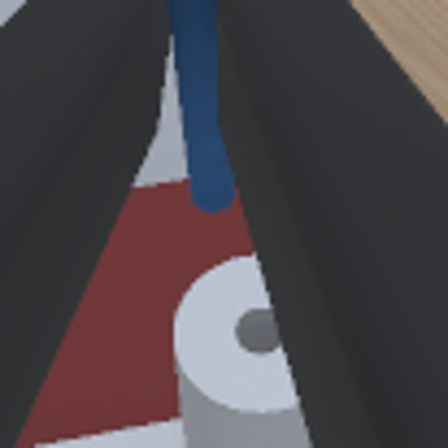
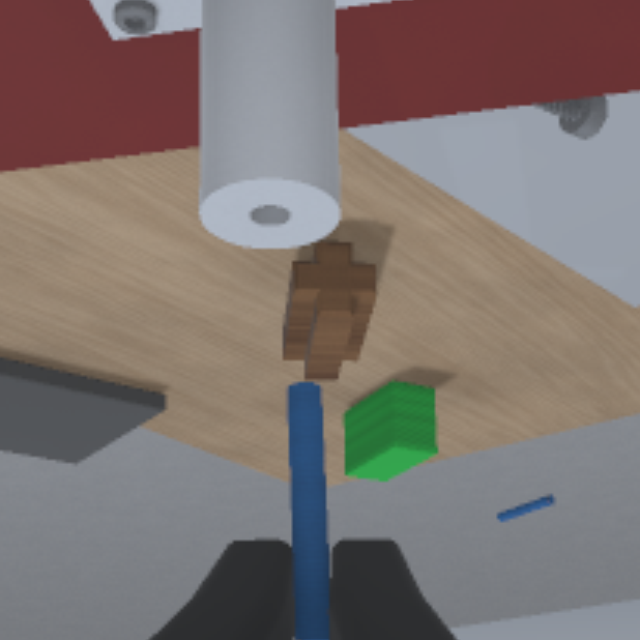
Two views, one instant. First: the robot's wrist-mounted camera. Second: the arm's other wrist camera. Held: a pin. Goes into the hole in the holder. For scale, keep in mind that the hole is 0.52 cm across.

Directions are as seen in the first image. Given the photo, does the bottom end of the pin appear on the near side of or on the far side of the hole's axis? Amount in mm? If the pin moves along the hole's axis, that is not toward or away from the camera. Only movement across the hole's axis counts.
0.6 mm to the far side
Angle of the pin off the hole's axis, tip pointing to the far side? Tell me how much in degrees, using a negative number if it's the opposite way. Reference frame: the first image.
0
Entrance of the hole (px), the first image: (261, 330)
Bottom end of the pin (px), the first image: (213, 193)
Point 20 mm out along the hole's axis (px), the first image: (256, 217)
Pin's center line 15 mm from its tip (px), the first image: (202, 92)
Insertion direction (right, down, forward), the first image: [0.02, 0.72, 0.69]
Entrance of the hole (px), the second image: (270, 215)
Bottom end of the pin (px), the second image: (304, 388)
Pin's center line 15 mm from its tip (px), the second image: (309, 507)
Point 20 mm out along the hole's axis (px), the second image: (271, 362)
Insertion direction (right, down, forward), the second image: [-0.03, -0.95, 0.30]
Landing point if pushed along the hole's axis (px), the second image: (301, 216)
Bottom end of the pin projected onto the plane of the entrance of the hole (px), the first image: (222, 327)
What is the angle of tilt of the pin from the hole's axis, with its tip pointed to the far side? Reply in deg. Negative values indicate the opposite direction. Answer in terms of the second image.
0
